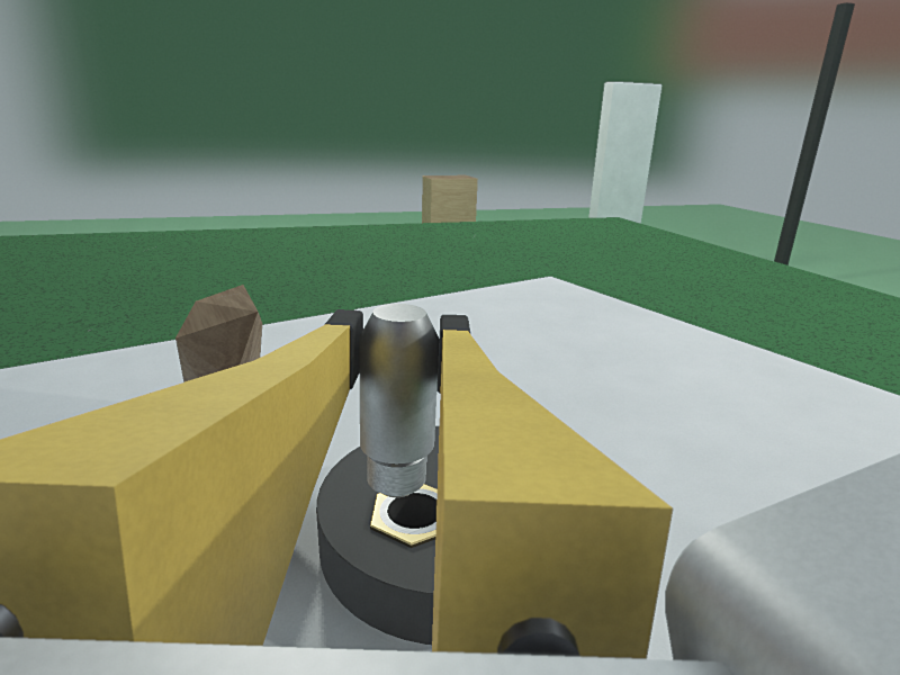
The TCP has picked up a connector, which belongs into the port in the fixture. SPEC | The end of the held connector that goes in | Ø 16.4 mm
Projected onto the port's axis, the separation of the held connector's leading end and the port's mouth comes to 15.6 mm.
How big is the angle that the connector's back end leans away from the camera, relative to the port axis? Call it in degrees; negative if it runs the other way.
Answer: -1

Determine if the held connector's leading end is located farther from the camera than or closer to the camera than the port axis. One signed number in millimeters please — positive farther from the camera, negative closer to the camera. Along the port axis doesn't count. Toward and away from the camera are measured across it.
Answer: -8.5

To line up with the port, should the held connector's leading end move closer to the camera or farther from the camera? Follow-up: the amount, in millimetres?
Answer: 8.5 mm farther
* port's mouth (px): x=414, y=510
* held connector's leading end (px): x=396, y=484
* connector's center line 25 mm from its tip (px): x=398, y=406
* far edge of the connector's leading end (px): x=396, y=472
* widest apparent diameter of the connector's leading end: 41 px
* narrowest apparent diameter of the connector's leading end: 25 px
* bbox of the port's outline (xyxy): [387, 492, 442, 528]
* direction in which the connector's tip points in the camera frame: [-0.05, 0.93, 0.37]
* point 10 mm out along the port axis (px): x=415, y=482
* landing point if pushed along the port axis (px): x=396, y=529
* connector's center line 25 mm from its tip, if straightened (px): x=396, y=406
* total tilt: 1°
